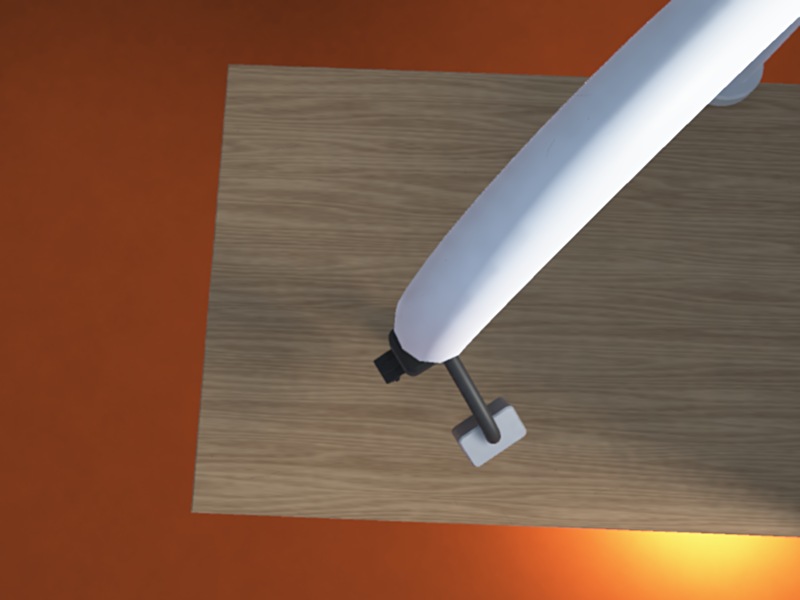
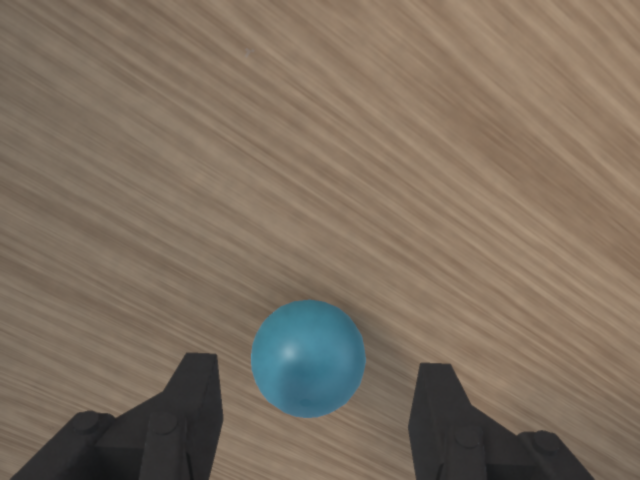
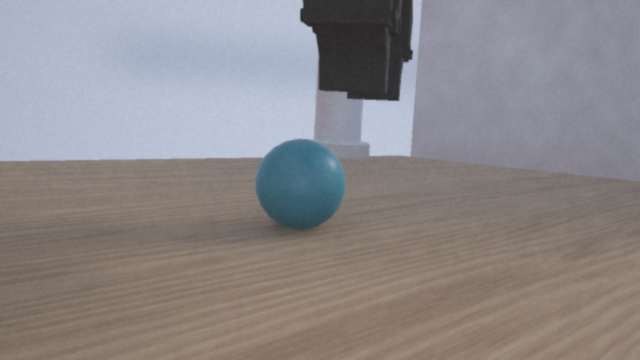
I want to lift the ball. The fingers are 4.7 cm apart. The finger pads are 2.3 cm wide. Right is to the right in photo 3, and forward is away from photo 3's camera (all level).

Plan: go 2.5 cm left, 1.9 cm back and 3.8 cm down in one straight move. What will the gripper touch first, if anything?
The ball
